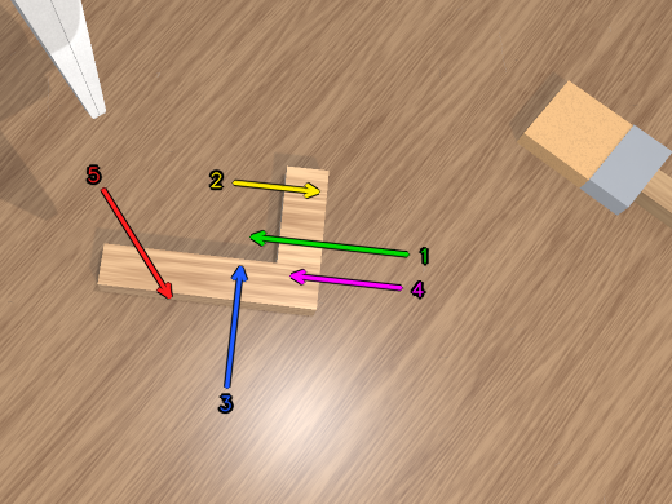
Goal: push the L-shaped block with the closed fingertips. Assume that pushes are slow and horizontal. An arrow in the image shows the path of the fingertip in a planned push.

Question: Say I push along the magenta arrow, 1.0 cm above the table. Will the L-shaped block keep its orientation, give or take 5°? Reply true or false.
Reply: true
